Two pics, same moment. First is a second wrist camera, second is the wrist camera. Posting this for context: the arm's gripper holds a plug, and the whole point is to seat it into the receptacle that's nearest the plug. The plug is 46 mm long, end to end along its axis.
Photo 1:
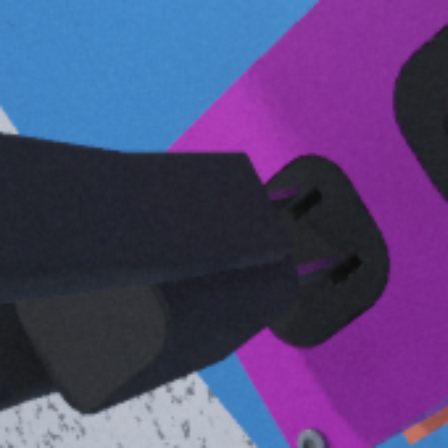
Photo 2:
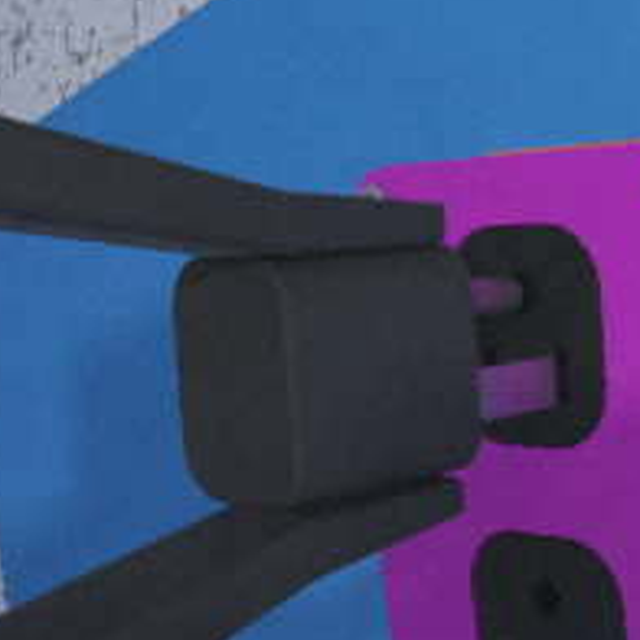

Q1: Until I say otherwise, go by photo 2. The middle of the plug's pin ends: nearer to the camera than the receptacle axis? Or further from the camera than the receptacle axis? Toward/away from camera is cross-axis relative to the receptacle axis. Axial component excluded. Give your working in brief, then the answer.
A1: Photo 2: tip at (514, 339), receptacle at (522, 336)
Photo 1: tip at (288, 248), receptacle at (304, 253)
Let g be the gap along the axis, d the offset away from photo 2's camera, and s the offset downward in photo 2
s ≈ 0.2 mm
In photo 2 it looks 1.1 mm out along the axis: 0.66 g + 0.75 d = 1.1
In photo 1 it looks 2.4 mm out along the axis: 0.61 g - 0.37 d - 0.69 s = 2.4
Solving: g = 3.3 mm, d = -1.4 mm
So: Nearer
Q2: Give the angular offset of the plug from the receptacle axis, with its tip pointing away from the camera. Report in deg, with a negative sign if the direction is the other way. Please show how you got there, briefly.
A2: If it were straight, the plug would be seen about 41° from end-on
It's seen about 44° from end-on
Its back end leans 44 - 41 = 3° further from the camera, so its tip points nearer to the camera
So: -3
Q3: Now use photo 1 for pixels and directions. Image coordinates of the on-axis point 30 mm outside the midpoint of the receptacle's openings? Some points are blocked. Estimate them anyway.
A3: (181, 284)
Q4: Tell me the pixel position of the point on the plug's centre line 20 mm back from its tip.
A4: (210, 273)
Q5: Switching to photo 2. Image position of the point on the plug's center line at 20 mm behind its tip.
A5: (403, 356)
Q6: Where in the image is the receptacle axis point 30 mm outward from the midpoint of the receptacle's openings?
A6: (359, 363)
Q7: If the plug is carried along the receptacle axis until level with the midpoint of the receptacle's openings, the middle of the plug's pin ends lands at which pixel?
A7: (530, 336)
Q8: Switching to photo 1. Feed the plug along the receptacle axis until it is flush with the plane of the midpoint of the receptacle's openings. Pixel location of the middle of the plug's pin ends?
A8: (300, 246)
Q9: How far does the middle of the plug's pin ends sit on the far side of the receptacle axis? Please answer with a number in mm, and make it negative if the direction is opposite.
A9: 0.5
